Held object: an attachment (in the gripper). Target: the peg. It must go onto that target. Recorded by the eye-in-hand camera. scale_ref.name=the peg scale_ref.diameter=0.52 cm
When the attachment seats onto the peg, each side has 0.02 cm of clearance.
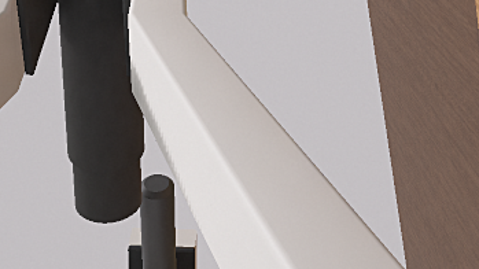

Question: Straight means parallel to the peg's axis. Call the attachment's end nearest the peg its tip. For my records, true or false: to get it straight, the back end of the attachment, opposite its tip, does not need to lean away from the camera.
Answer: True
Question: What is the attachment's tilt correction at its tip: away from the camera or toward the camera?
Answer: The tip needs 8° away from the camera.
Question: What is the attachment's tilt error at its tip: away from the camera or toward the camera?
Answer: The tip is off by 8° toward the camera.
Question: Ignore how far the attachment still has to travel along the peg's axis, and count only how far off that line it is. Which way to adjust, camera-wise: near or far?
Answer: Far.
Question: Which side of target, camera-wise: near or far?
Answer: Near.
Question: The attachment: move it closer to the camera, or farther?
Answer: Farther
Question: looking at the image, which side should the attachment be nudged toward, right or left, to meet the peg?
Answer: right
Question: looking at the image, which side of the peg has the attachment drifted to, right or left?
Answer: left
